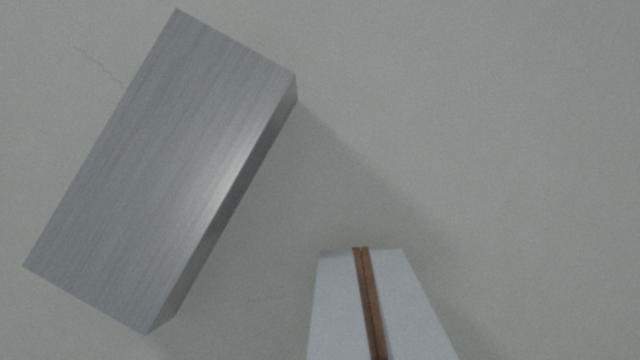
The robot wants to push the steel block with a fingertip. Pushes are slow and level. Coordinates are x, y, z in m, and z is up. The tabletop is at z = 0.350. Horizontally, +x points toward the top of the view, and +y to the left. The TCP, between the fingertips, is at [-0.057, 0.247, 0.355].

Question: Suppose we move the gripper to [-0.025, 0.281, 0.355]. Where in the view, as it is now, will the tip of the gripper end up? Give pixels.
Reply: [201, 124]

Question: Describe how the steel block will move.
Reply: It slides, and turns counterclockwise by about 30° (seen from above).

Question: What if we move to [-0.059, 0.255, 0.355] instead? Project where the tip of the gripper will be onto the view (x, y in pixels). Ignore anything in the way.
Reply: [321, 280]
